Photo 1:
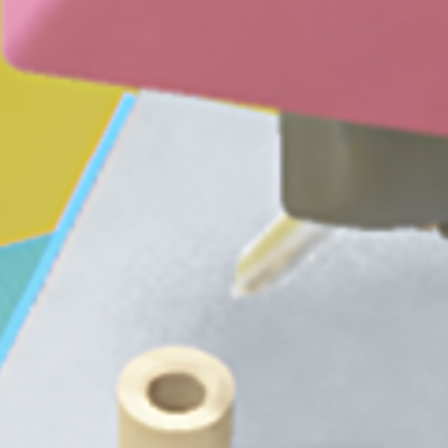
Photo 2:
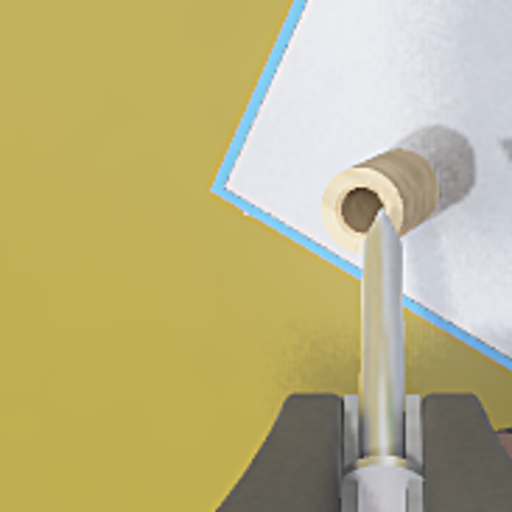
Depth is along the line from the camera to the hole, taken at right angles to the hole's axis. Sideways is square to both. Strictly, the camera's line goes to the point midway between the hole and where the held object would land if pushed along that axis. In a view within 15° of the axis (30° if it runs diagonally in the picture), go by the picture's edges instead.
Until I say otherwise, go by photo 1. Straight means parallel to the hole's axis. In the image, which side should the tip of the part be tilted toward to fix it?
Right
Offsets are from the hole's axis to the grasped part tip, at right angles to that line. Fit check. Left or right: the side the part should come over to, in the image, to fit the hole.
Left
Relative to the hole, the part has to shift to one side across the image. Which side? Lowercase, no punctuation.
left
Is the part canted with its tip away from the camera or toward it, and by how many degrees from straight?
Tip away from the camera, 24°
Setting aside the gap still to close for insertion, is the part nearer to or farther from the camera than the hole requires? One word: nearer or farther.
farther
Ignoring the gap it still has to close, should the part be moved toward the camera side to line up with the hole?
Yes
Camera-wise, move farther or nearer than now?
Nearer
